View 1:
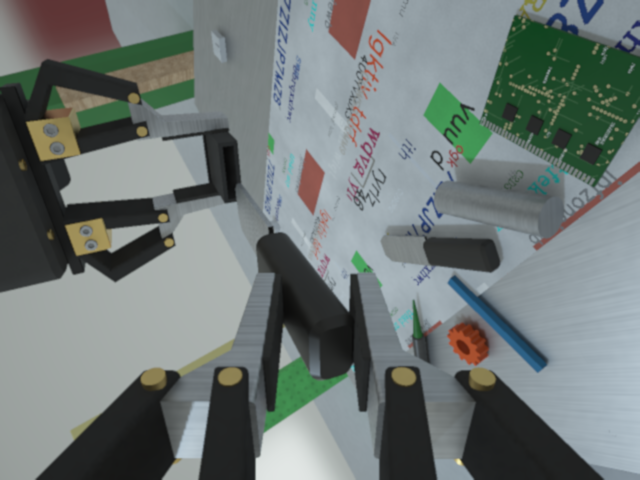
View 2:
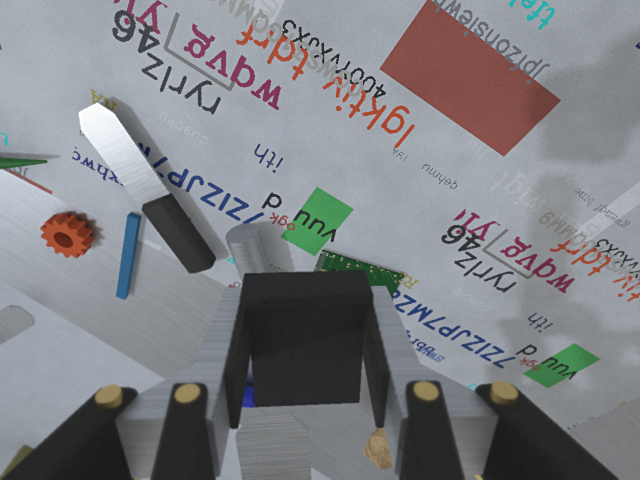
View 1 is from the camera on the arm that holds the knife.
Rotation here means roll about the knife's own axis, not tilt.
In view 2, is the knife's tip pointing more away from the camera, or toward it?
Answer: Toward

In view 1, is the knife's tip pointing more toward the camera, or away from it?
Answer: Away
